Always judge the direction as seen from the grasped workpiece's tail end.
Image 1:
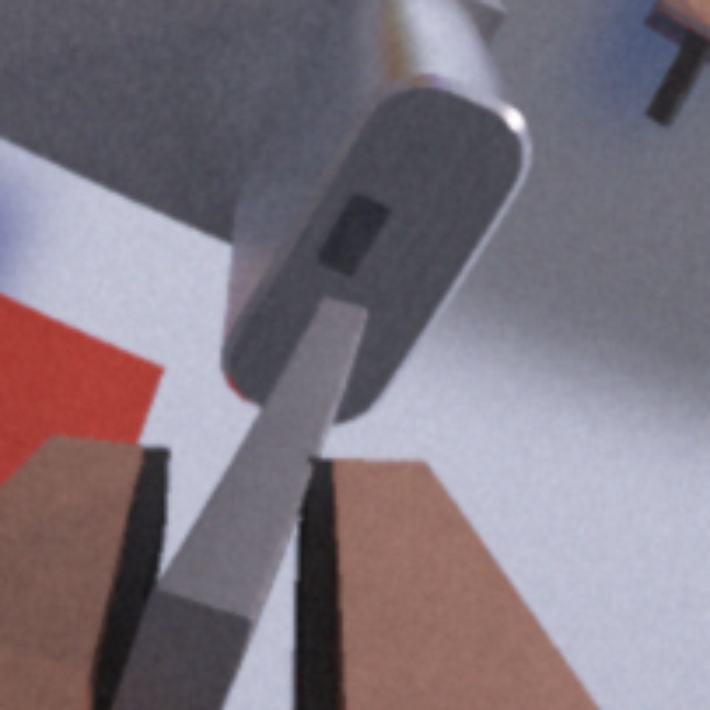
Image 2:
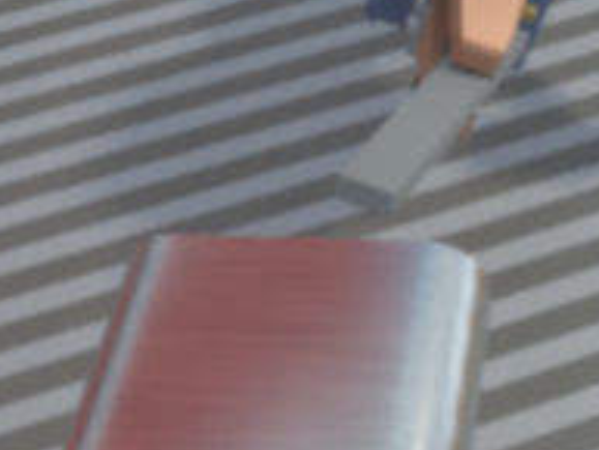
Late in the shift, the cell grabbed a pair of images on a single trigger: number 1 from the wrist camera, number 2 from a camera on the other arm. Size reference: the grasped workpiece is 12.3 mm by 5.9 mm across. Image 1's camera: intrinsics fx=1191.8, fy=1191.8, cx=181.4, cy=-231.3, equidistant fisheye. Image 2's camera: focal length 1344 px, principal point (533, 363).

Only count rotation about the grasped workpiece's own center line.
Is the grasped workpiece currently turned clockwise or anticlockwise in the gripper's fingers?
Clockwise
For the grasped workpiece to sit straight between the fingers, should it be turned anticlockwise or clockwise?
Anticlockwise
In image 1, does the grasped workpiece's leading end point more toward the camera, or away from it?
Away
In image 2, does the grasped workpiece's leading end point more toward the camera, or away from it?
Toward
